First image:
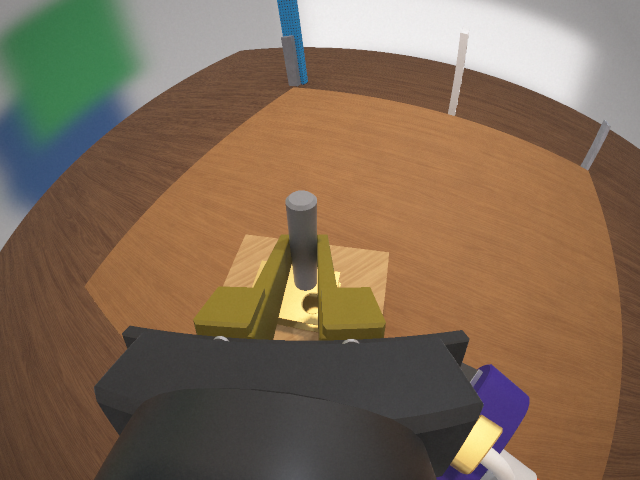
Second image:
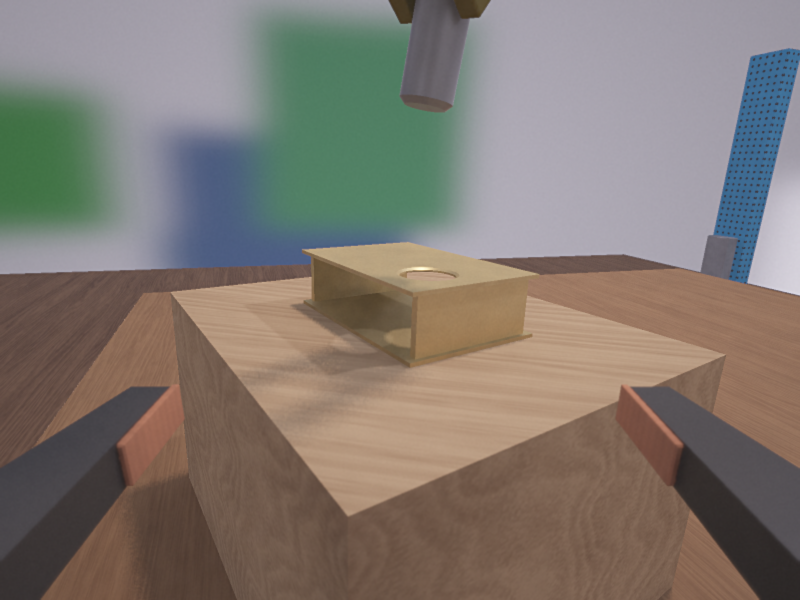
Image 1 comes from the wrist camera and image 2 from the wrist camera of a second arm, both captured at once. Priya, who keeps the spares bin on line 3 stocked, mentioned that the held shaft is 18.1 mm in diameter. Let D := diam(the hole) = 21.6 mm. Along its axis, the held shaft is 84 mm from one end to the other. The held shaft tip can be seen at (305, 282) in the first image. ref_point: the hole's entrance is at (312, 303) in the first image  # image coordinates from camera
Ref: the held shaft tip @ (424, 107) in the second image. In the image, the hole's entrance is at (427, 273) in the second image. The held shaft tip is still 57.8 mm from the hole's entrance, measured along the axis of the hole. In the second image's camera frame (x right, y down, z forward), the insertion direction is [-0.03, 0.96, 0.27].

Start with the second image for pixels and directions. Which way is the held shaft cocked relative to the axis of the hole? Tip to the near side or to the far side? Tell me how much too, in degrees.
Near side, 1°
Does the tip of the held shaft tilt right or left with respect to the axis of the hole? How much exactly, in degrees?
Left, 9°
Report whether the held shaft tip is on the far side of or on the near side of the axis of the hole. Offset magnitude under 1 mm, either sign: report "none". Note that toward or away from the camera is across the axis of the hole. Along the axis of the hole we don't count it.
Near side
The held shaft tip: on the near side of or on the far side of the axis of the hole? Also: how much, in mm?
Near side, 6.1 mm
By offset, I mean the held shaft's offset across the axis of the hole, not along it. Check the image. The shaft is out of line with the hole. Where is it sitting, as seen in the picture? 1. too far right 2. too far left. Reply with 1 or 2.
2
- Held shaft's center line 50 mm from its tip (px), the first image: (303, 238)
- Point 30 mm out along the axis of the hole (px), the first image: (309, 289)
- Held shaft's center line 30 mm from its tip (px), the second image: (443, 8)
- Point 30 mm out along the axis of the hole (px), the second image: (431, 192)
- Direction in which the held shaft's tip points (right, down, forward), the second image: [-0.18, 0.95, 0.25]
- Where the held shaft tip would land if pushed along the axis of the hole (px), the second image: (417, 276)
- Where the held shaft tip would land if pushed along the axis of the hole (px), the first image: (313, 309)
